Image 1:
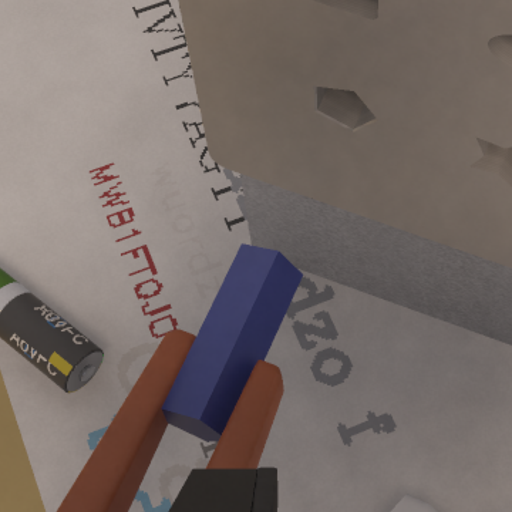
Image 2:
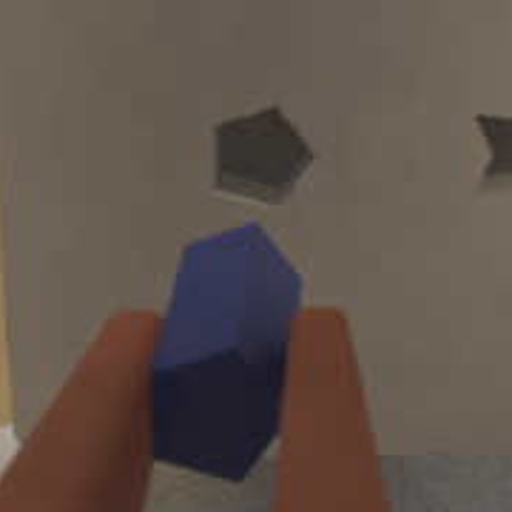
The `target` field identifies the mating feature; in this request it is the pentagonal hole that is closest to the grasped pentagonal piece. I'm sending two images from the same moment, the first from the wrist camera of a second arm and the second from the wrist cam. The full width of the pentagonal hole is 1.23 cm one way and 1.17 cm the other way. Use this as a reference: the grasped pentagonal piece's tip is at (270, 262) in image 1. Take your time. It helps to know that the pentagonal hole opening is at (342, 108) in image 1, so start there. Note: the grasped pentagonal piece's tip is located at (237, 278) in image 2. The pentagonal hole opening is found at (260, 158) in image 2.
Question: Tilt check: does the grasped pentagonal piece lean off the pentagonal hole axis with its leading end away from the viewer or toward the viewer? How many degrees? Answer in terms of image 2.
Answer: 0°

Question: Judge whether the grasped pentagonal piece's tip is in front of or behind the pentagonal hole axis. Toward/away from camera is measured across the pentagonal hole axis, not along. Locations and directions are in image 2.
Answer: behind
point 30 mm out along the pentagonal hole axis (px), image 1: (278, 245)
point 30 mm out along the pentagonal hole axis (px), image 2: (246, 242)
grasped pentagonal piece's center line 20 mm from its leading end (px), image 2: (224, 358)
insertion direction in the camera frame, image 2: [-0.02, -0.25, 0.97]
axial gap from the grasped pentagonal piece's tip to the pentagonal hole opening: 3.22 cm
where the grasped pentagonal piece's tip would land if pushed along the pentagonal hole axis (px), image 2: (254, 183)
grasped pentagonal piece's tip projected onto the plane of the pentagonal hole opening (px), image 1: (338, 116)
